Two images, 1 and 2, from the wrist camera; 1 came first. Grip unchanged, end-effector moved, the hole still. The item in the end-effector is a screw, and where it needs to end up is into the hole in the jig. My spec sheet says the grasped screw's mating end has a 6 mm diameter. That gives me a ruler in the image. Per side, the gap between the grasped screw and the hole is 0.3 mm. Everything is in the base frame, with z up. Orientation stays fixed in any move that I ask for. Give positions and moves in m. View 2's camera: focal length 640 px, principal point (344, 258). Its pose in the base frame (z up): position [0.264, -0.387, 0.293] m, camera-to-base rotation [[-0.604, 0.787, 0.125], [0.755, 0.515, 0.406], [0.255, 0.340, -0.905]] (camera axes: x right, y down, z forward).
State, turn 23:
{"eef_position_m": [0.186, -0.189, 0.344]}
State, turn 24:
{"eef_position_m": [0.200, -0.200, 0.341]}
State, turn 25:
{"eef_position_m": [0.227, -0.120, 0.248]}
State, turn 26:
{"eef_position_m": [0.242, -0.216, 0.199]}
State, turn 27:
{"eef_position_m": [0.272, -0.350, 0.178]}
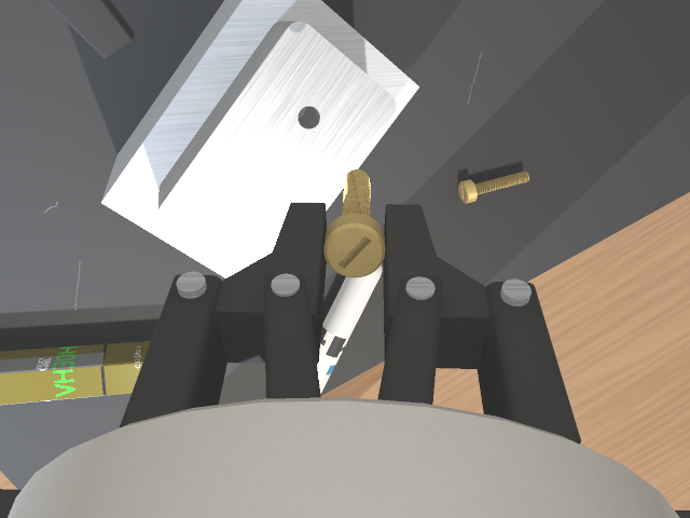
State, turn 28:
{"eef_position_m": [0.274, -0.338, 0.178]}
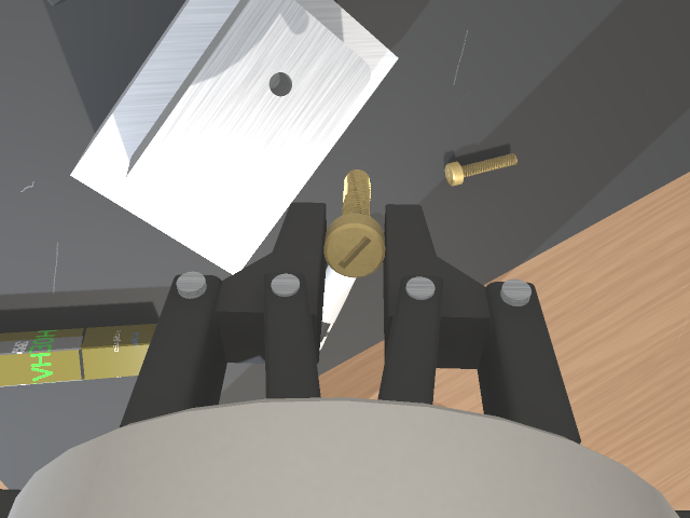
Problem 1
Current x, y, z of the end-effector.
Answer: [0.274, -0.338, 0.178]
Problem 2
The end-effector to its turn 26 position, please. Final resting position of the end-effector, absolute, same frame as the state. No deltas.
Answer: [0.242, -0.216, 0.199]
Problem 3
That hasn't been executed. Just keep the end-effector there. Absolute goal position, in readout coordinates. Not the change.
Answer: [0.274, -0.338, 0.178]
